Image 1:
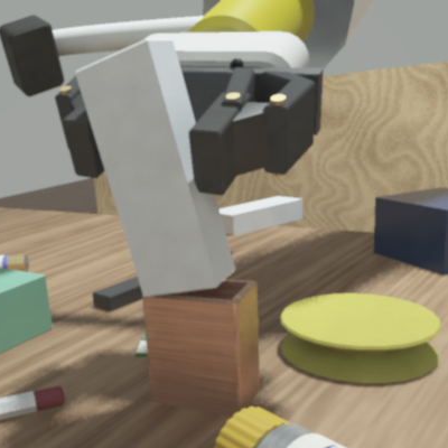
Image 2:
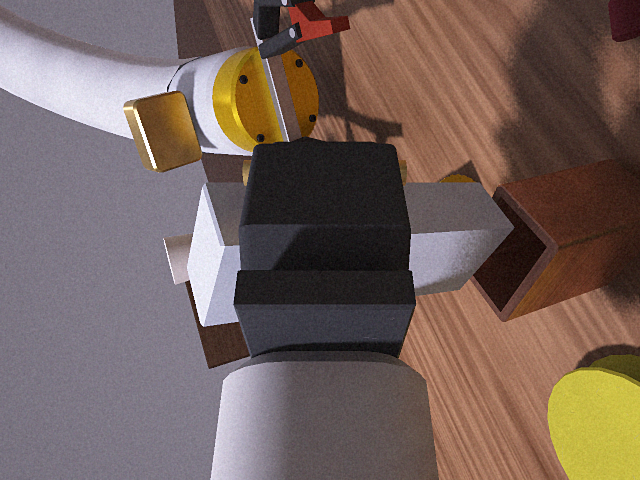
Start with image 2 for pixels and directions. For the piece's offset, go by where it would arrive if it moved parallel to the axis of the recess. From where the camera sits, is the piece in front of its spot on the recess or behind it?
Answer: behind
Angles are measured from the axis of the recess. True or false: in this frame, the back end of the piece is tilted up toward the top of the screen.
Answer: True
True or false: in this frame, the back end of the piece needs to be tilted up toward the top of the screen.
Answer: False
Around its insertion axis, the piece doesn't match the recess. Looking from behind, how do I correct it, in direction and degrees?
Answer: Counter-clockwise by 3°
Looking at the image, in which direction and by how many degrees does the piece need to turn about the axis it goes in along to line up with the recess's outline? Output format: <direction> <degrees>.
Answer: counterclockwise 3
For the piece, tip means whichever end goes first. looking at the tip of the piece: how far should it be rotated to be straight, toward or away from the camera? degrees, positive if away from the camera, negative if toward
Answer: -10°
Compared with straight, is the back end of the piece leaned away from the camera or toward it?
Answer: Toward the camera
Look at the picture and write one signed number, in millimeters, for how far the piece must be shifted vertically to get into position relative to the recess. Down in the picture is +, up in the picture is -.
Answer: +8.1 mm
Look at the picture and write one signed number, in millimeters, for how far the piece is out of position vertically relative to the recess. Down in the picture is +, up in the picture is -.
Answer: -8.1 mm
